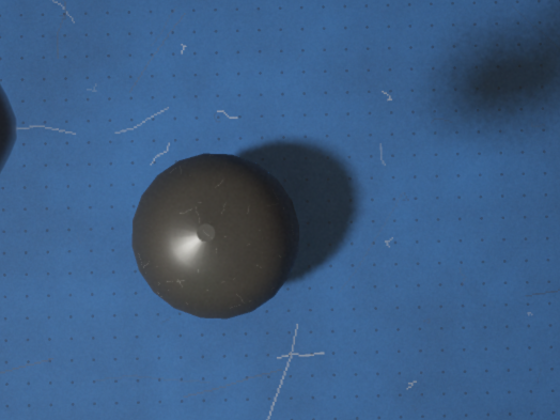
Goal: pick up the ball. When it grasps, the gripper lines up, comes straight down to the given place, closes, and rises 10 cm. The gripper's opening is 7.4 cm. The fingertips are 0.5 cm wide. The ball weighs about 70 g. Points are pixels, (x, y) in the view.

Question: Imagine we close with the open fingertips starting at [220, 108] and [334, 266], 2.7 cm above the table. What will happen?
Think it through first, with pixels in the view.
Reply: Way in: clear.
The fingers overlap it by 1.7 cm from their tips.
They only catch its edge, so the first finger pushes it aside.
Answer: A finger catches its edge, and pushes it aside.
